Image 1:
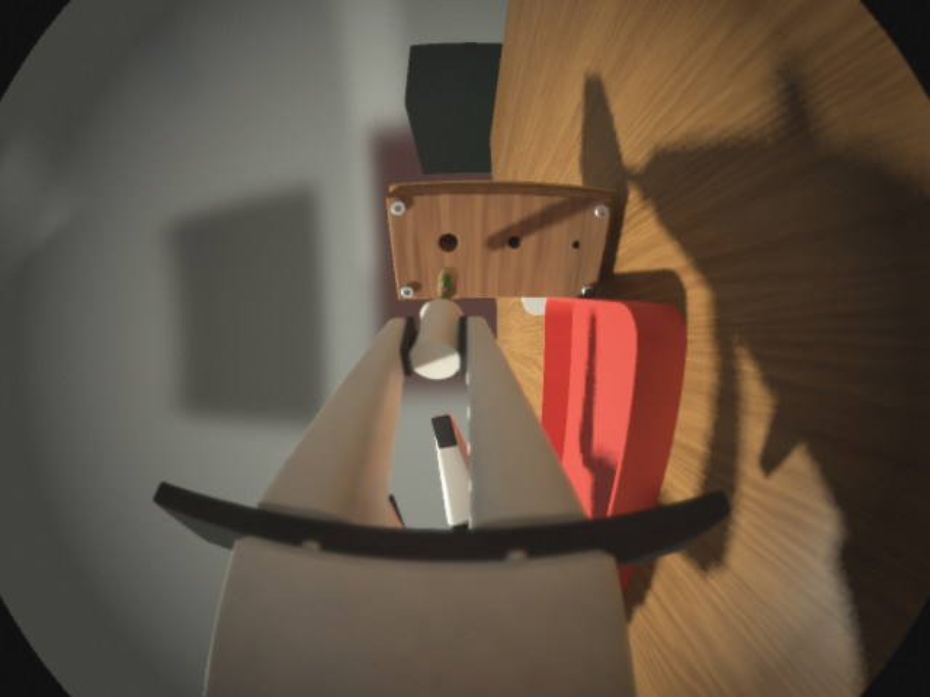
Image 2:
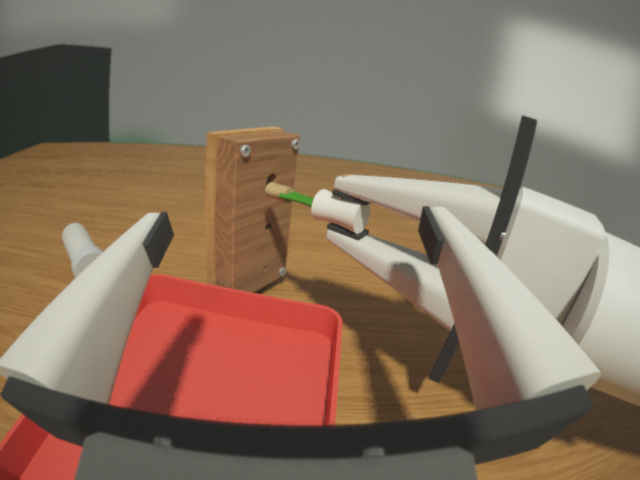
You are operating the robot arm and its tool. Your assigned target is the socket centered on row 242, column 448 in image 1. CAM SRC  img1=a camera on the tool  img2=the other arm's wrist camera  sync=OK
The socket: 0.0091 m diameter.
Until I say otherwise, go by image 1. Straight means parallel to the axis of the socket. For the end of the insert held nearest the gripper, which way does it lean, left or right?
left
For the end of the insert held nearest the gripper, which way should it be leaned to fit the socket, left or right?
right
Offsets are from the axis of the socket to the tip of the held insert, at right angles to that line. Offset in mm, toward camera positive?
-11.5 mm
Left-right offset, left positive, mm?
-1.7 mm
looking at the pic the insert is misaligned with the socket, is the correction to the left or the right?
to the left
